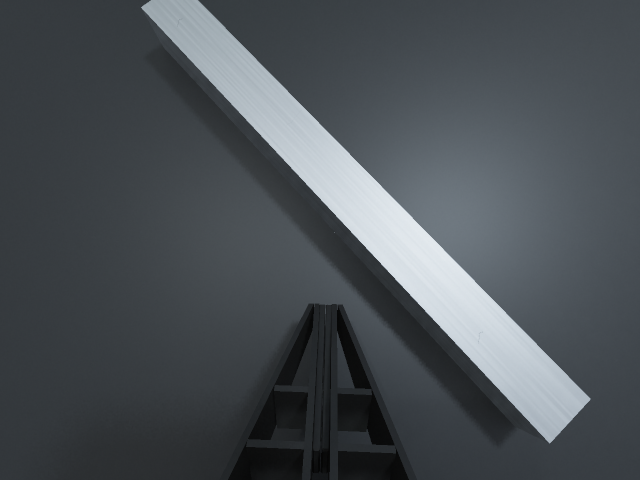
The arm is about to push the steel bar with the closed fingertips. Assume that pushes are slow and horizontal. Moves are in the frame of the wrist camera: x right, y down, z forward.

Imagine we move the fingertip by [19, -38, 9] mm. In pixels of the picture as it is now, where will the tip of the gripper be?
[382, 192]

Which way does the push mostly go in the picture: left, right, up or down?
up

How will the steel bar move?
It slides, and turns counterclockwise by about 15° (seen from above).

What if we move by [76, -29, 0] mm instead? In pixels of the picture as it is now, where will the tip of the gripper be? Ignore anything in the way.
[581, 220]

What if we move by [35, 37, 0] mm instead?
[443, 441]

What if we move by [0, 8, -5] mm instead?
[325, 348]

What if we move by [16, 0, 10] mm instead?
[373, 310]
